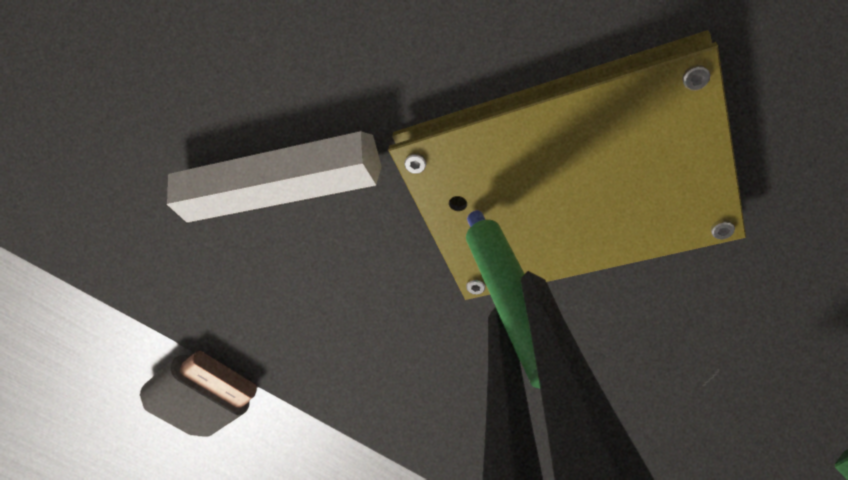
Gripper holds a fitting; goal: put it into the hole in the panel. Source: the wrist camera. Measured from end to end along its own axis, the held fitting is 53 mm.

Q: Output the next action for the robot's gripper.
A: Tilt the fitting's tail end 21 degrees left, pivoting on its tip. Move the fitting 4.9 mm left and 2.6 mm closer to the camera. Then guide it straight in.
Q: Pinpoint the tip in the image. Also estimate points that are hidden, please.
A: (474, 216)
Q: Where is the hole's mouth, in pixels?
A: (457, 203)
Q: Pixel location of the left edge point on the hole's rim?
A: (448, 202)
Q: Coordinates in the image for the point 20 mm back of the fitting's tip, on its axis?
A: (499, 267)
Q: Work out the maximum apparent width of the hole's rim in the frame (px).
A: 19
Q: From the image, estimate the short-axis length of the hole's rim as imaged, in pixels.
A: 15
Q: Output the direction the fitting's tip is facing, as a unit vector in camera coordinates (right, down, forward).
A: [-0.25, -0.64, 0.72]
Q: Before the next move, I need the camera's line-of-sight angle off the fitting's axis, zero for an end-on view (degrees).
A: 44
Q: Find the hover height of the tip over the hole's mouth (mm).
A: 1.6
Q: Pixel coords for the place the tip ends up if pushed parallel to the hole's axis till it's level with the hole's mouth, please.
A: (475, 213)
